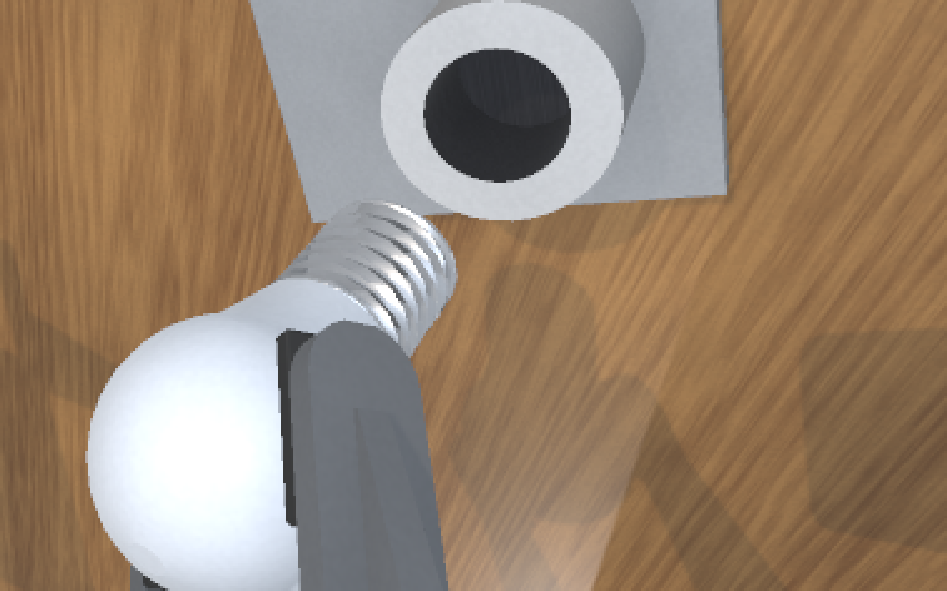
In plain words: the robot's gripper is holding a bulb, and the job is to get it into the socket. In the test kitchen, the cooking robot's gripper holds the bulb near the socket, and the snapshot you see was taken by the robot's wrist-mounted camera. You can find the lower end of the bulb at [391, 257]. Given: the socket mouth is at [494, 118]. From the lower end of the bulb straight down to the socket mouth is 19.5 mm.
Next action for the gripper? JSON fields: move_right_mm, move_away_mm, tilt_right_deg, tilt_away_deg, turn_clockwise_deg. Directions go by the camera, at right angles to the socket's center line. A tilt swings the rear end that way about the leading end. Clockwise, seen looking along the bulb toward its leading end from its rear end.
{"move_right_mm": 2.1, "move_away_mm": -11.4, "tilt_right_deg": 6, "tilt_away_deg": -7, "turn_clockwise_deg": 0}
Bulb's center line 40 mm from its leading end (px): [201, 492]
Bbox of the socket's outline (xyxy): [423, 48, 571, 182]
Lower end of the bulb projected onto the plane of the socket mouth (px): [437, 181]
